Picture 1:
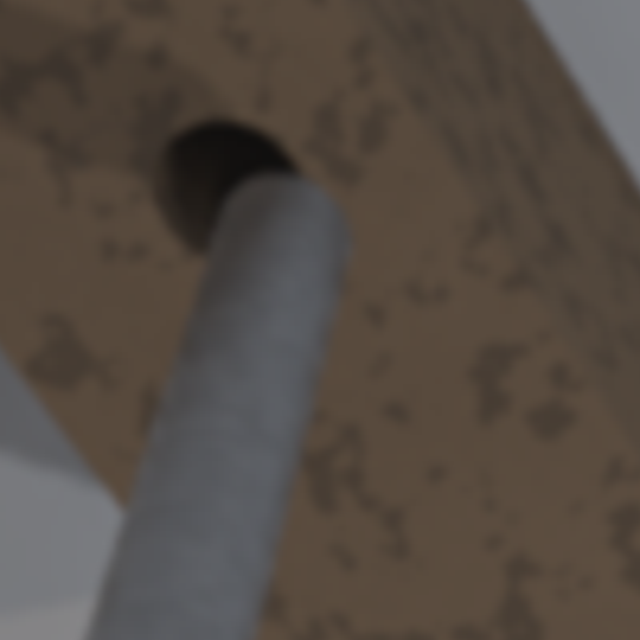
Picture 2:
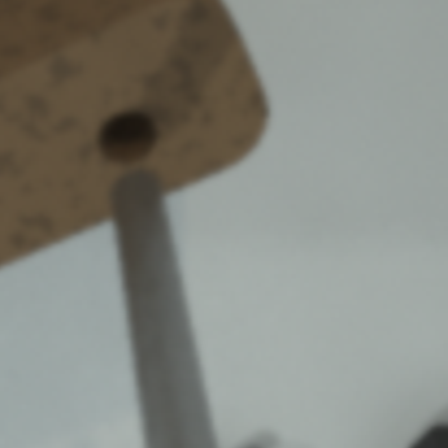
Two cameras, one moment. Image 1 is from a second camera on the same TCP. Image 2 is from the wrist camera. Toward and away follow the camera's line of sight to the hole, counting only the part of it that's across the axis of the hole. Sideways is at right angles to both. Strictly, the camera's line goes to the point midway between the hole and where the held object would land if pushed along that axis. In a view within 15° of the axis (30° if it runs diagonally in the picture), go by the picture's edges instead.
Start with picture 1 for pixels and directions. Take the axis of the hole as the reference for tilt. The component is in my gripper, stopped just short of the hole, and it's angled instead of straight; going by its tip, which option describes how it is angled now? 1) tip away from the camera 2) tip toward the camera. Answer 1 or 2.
2
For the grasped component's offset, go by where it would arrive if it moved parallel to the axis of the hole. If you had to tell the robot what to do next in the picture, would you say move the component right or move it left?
I'd say move it left.
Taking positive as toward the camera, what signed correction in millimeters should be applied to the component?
-1.4 mm
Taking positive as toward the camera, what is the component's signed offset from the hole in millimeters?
+1.4 mm
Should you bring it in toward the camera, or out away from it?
Out away from it
